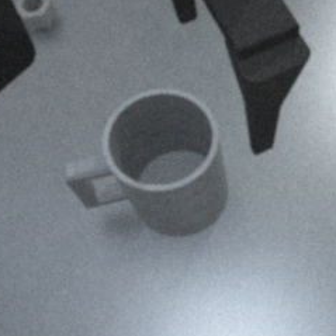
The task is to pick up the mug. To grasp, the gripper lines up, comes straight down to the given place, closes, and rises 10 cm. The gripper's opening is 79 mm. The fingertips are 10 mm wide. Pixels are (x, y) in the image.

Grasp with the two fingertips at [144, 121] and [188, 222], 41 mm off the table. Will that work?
Yes
